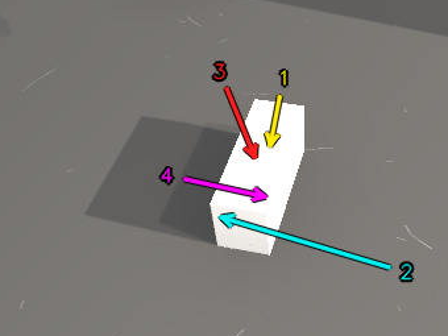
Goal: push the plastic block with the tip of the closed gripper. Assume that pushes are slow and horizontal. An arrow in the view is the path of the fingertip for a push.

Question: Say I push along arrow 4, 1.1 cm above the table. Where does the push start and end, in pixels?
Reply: From [185, 179] to [264, 196]

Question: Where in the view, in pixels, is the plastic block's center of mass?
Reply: [261, 173]

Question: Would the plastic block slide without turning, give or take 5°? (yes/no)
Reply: no
